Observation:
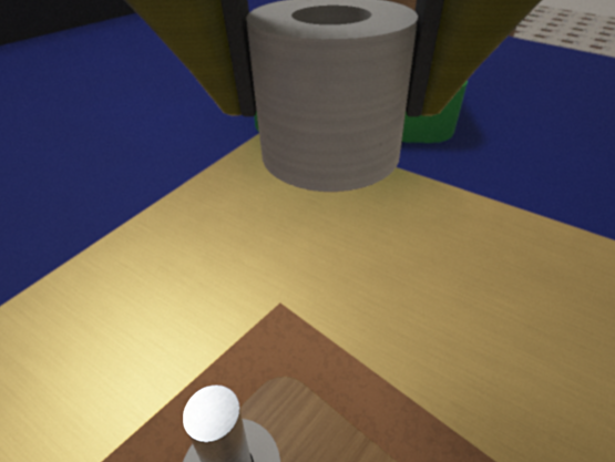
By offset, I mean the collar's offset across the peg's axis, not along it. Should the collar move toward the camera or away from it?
toward

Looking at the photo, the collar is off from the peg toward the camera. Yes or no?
No

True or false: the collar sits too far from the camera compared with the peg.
True

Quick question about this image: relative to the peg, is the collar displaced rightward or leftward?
It's displaced rightward.

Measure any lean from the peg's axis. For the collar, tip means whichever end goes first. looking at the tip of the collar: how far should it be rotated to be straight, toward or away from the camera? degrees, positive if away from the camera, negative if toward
+2°

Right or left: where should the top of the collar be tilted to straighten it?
right

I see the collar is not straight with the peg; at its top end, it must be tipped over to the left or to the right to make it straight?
It must be tipped to the right.

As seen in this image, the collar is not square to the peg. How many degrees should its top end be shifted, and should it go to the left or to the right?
2 degrees, to the right
